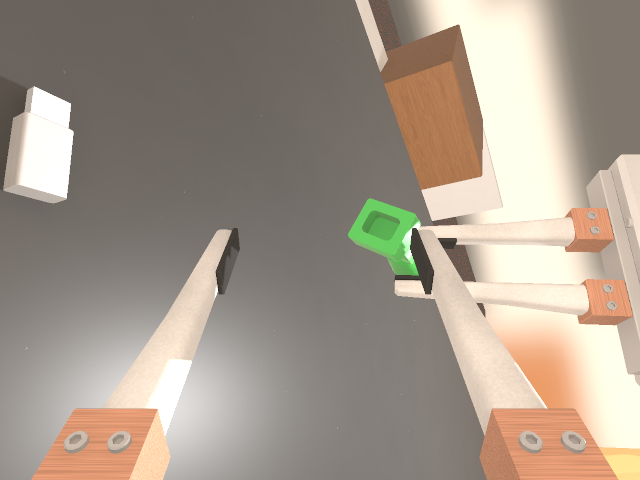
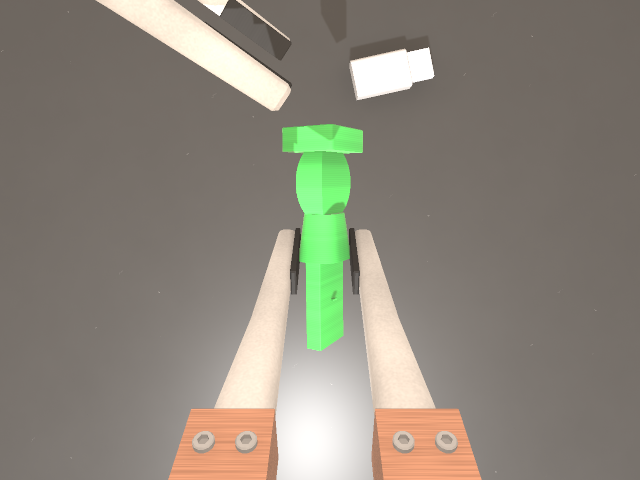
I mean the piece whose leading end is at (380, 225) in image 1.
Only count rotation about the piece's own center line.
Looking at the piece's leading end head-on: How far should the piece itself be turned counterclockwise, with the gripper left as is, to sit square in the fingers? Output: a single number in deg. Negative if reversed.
30
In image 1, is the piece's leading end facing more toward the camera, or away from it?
toward
